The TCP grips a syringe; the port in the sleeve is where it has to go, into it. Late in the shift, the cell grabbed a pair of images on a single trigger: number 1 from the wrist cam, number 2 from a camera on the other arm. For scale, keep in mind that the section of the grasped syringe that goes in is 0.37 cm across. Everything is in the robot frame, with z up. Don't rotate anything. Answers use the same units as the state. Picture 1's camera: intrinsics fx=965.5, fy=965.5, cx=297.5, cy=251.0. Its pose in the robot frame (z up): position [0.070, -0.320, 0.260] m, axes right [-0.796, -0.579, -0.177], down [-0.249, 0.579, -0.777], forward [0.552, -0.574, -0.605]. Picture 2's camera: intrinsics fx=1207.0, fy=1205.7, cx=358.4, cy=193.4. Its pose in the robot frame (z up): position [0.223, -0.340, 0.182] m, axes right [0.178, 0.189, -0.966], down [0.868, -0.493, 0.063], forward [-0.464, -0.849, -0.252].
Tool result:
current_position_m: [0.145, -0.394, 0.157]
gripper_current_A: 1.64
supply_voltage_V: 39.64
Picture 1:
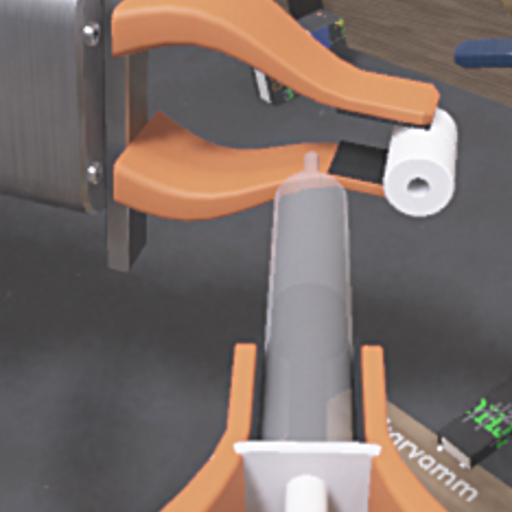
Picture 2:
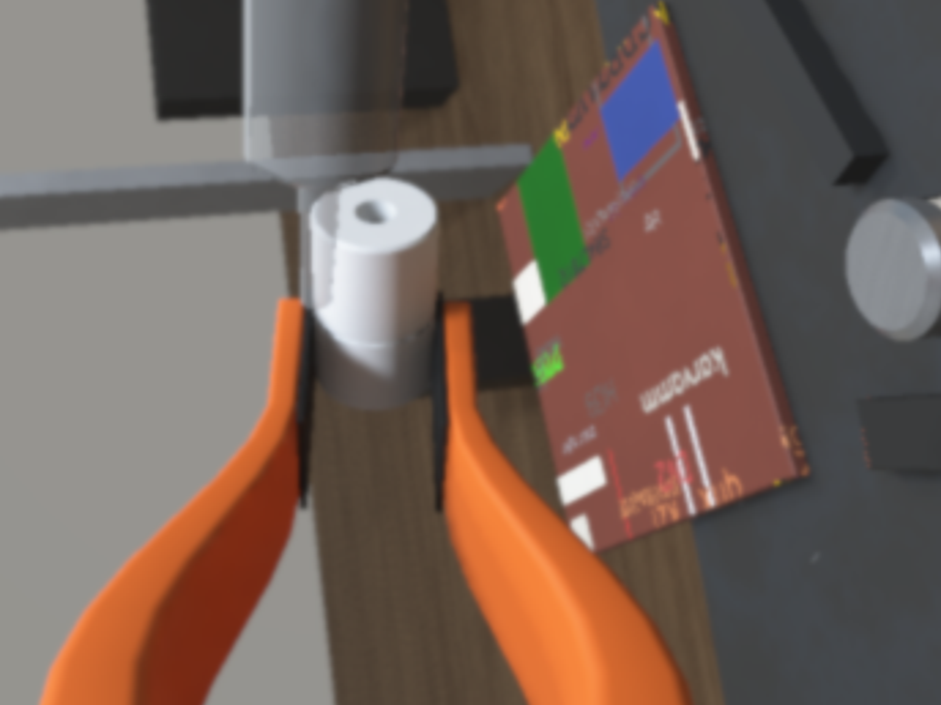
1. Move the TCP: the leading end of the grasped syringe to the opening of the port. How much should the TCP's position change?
[-0.016, -0.013, -0.011]
